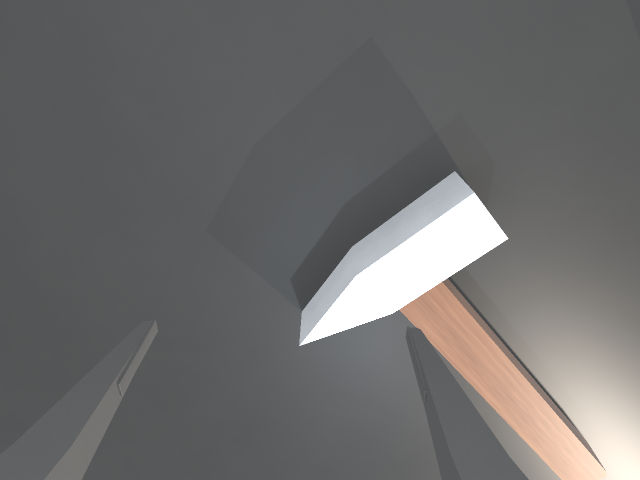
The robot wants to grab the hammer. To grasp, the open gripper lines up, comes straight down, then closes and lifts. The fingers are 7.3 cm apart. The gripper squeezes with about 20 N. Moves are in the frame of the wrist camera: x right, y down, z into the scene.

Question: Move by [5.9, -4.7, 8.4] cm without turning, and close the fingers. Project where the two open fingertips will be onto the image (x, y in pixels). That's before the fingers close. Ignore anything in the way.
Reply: [343, 195] and [488, 199]

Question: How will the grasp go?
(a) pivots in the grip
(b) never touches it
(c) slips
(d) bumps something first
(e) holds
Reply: c

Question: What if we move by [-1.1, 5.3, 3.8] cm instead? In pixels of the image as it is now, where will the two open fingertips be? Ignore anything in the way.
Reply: [168, 442] and [357, 446]

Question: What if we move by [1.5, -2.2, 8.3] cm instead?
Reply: [254, 245] and [401, 249]

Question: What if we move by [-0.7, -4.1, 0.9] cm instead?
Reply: [147, 188] and [379, 194]
